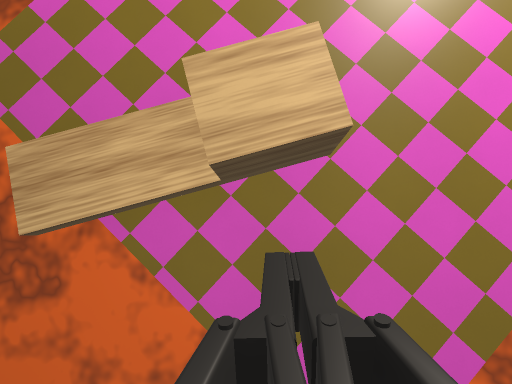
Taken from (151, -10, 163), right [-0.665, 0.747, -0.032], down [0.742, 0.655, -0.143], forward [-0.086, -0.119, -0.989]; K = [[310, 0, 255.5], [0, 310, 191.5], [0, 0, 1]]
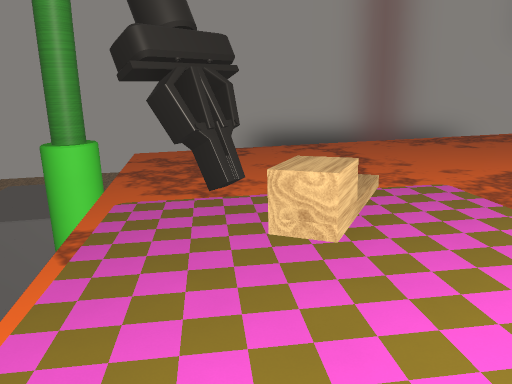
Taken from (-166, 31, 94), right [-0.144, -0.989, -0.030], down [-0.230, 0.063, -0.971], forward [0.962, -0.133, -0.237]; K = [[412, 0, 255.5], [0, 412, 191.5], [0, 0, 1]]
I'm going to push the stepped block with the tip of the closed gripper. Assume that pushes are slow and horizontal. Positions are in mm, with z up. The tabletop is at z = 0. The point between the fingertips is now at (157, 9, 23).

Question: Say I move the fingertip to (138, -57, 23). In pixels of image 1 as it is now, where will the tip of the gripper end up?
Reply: (209, 148)

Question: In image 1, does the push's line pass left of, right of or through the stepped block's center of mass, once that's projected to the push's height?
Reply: Left of it

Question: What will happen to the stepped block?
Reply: It slides, and turns clockwise by about 15° (seen from above).

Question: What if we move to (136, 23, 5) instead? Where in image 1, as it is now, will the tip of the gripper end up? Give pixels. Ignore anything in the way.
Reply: (335, 259)

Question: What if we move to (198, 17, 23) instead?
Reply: (240, 361)

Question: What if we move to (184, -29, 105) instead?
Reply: (68, 301)
